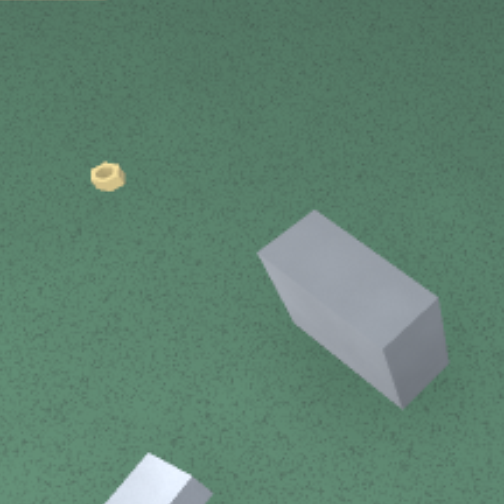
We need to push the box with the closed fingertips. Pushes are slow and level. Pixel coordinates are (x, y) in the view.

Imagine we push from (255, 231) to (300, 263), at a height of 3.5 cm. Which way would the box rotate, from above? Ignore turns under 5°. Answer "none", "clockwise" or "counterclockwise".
none
